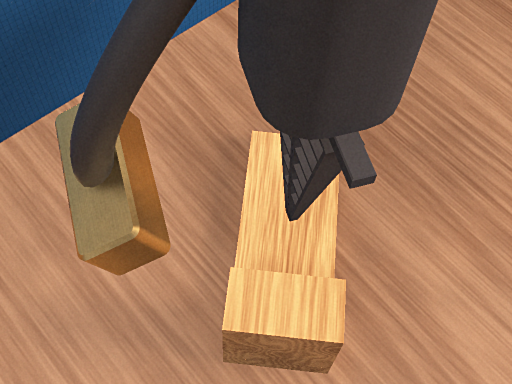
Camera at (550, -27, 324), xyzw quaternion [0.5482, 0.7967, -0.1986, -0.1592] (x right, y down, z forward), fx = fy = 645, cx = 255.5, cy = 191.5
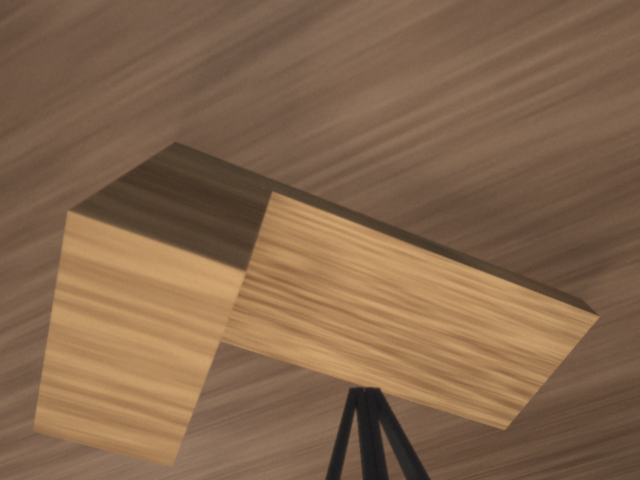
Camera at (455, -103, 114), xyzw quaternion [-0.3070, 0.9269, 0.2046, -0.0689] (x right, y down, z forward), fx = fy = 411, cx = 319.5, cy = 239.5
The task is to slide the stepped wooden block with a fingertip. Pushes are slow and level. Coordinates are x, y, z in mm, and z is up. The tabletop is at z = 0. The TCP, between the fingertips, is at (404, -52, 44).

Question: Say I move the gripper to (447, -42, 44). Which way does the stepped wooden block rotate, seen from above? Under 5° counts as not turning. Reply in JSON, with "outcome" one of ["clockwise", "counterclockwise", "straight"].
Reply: {"outcome": "straight"}

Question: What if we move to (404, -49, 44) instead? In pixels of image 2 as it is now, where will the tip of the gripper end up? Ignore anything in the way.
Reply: (355, 402)

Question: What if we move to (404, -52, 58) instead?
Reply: (371, 448)
